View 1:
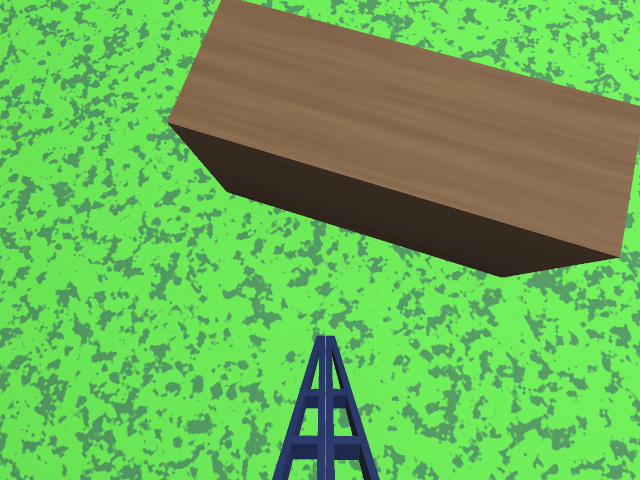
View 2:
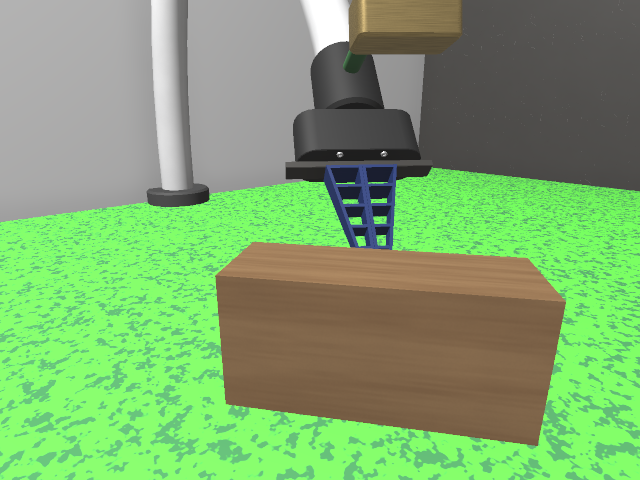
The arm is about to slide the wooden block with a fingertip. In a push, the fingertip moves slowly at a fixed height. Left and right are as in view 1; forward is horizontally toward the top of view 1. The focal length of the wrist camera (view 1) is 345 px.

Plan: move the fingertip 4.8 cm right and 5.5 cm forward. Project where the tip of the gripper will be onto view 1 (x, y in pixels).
[429, 214]

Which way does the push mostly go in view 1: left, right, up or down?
up

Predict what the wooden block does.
It slides, and turns counterclockwise by about 15° (seen from above).

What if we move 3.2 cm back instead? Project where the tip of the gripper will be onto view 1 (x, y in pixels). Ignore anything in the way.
[325, 419]

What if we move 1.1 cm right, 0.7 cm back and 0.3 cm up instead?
[352, 358]
